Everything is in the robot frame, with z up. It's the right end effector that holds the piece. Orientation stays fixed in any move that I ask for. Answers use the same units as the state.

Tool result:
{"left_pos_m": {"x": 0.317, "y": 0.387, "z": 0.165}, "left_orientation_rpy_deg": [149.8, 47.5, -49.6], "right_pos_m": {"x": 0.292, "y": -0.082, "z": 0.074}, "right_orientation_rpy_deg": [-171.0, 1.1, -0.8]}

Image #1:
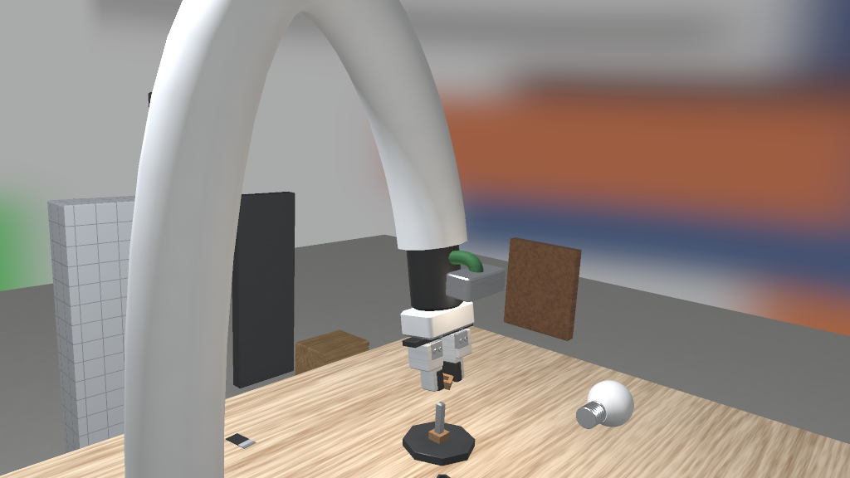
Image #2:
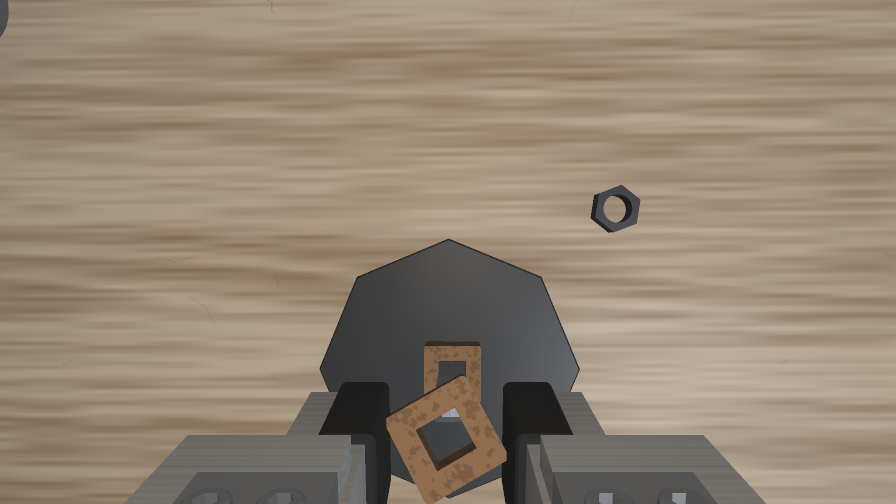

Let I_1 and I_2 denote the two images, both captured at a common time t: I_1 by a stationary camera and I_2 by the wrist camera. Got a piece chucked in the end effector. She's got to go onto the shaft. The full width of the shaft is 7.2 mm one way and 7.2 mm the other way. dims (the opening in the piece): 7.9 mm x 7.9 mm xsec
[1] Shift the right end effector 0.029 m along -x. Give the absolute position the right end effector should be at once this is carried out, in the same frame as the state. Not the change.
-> {"x": 0.263, "y": -0.082, "z": 0.074}

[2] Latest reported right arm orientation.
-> [-171.0, 1.1, -0.8]
